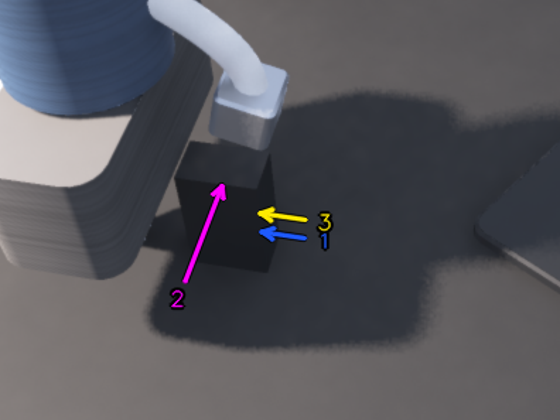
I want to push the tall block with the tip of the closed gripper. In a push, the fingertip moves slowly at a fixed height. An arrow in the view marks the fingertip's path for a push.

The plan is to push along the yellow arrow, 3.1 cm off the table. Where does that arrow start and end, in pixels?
From (305, 219) to (260, 213)

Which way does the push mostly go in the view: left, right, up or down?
left

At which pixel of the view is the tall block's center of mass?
(229, 208)

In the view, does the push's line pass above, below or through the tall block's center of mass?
Through it

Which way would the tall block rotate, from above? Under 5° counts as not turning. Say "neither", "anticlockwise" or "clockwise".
neither
